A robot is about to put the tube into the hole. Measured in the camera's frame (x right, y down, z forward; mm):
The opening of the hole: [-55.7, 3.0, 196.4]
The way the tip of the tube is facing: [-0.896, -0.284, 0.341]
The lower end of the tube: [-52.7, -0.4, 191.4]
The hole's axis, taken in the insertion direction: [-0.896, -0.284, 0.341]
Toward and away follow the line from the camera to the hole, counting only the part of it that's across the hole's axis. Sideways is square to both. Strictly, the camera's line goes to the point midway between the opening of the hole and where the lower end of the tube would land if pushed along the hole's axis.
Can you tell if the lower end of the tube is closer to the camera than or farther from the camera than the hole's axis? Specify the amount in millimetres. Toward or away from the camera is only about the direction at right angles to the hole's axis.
closer, 4.5 mm
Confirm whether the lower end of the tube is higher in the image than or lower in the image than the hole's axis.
higher
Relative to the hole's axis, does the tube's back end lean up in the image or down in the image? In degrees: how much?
0 deg
